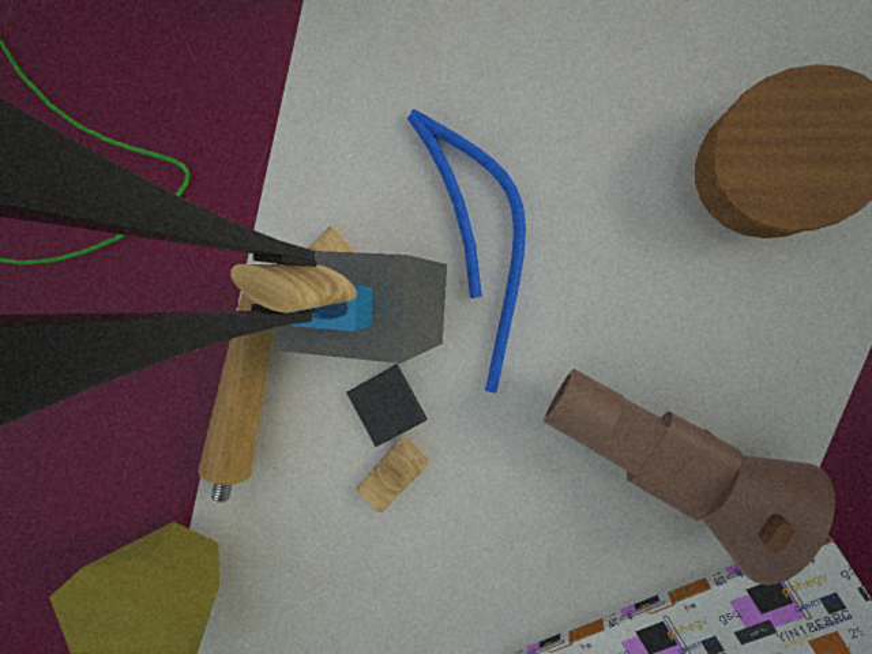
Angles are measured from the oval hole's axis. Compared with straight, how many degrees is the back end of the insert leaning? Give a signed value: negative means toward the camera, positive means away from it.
-4°
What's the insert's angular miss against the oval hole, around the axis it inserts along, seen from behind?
24 degrees clockwise
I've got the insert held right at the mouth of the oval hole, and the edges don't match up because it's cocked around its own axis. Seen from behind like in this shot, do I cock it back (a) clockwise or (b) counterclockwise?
b
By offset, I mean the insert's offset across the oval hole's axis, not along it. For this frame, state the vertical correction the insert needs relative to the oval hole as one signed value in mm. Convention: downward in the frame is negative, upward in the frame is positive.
-7.9 mm
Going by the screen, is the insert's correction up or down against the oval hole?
The correction is down on the screen.
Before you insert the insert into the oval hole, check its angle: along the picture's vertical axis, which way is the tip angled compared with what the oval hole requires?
Up
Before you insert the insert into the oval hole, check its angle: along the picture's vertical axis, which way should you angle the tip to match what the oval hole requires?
Down
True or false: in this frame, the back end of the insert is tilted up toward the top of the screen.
False
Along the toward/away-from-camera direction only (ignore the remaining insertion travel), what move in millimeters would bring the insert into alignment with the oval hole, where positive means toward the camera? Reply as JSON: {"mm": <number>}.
{"mm": -10.0}
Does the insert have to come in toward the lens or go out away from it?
out
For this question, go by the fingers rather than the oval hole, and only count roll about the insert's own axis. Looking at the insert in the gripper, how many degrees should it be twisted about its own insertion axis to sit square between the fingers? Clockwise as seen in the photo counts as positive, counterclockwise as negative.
-24°
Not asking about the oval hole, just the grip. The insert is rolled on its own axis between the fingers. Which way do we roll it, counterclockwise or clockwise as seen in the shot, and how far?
Counterclockwise, 24°
